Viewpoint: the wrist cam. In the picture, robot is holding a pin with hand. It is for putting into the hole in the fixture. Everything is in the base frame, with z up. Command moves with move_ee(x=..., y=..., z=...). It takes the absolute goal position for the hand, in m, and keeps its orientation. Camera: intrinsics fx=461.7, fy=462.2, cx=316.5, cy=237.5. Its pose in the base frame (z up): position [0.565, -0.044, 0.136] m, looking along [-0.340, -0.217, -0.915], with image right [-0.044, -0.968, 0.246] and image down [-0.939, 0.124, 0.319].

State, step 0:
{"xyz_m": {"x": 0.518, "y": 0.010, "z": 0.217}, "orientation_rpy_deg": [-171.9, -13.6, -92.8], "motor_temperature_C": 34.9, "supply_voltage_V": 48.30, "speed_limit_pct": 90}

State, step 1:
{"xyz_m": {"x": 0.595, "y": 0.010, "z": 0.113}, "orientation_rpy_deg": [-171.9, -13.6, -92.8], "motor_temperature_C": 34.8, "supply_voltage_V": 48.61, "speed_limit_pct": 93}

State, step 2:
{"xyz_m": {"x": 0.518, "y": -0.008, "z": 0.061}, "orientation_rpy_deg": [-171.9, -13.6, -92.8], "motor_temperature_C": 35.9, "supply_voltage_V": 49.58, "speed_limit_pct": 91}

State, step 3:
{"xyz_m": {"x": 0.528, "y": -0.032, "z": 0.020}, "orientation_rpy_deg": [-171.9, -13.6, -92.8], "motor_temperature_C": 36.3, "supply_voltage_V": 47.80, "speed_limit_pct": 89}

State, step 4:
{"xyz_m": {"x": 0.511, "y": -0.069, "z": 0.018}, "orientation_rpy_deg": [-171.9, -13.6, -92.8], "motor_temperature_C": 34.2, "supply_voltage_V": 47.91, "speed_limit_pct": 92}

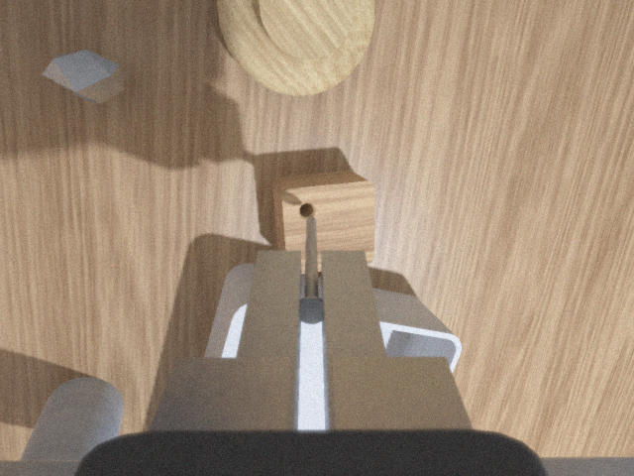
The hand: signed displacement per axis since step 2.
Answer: {"x": -0.007, "y": -0.061, "z": -0.043}

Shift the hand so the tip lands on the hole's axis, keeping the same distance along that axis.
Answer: move_ee(x=0.511, y=-0.069, z=0.018)

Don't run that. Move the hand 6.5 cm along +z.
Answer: move_ee(x=0.511, y=-0.069, z=0.083)

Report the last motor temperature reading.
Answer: 34.2 C
